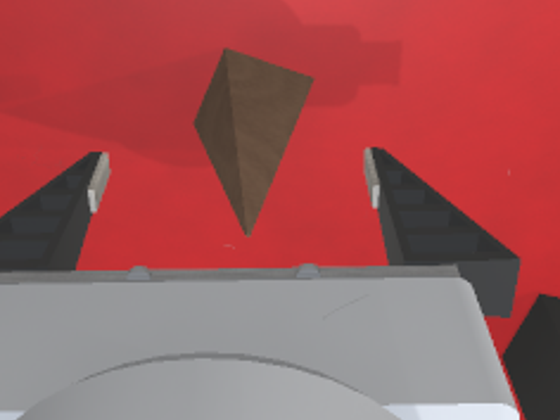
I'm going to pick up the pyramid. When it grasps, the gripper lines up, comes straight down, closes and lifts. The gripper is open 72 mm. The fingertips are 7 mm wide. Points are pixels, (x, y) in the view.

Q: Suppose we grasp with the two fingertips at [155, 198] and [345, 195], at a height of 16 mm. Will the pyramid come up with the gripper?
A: No
